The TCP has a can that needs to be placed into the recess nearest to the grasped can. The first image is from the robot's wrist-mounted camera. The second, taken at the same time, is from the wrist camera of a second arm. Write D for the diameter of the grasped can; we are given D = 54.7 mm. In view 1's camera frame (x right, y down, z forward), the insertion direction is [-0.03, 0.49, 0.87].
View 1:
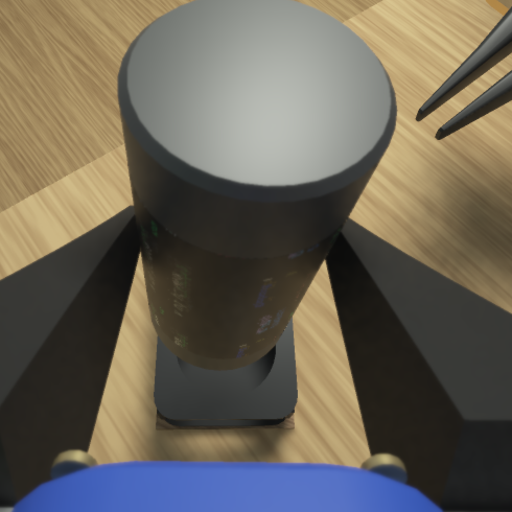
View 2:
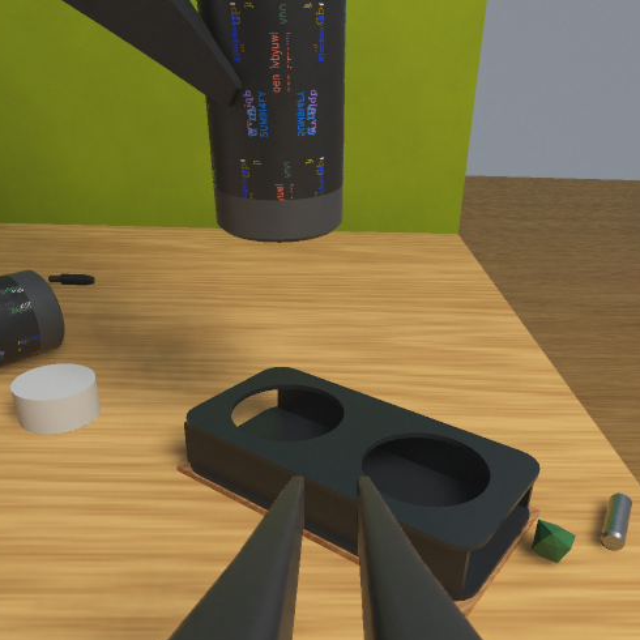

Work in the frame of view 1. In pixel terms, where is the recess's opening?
(226, 345)
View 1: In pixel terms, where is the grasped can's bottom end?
(219, 301)
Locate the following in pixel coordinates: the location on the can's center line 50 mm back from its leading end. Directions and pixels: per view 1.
(230, 242)
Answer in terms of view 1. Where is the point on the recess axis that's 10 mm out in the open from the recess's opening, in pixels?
(226, 340)
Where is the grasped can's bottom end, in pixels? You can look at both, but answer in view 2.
(280, 222)
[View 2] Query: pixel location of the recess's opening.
(287, 410)
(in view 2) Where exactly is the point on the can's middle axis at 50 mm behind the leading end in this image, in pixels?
(275, 98)
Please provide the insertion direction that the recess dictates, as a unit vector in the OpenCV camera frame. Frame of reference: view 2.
[-0.03, 0.87, 0.49]
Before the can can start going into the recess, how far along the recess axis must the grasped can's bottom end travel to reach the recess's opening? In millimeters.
90.9 mm
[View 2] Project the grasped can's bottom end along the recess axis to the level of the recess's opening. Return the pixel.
(281, 403)
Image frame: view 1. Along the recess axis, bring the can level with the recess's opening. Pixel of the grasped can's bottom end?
(219, 358)
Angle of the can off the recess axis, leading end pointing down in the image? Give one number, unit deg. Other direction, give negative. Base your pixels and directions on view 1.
1
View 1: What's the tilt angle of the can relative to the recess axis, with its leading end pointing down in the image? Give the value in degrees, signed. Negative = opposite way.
1
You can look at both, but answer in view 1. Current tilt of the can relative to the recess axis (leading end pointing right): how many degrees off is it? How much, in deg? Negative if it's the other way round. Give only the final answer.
-4
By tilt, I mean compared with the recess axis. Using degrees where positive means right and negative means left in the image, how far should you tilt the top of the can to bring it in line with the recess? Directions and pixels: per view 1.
-4°
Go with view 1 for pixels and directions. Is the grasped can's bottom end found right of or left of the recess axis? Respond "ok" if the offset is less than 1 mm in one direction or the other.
left
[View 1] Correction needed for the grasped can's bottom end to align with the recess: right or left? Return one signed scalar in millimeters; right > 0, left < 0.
3.9
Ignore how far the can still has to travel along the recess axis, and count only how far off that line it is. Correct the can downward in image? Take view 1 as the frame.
No
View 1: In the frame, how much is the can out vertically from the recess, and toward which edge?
7.2 mm, toward the bottom edge
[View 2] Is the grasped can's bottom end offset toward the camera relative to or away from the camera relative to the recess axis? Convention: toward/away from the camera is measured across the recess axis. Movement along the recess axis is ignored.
away
